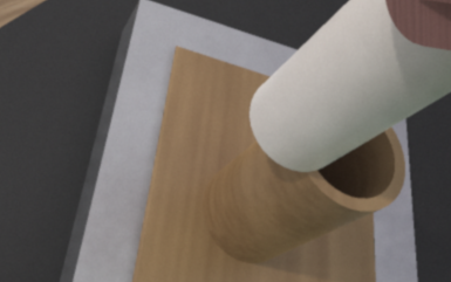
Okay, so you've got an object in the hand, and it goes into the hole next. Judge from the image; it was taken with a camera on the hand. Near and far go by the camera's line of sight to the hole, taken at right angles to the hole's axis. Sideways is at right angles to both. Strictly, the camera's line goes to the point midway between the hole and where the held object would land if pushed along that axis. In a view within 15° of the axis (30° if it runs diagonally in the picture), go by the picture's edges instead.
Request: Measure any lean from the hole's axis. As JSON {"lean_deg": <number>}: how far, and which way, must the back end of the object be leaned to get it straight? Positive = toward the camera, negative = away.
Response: {"lean_deg": -3}

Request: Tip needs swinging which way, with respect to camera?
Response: Toward the camera.

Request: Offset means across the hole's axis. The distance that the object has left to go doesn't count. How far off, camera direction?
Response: 10.4 mm too close to the camera.

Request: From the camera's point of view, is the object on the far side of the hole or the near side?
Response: The near side

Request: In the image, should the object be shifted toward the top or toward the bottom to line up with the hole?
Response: Toward the bottom
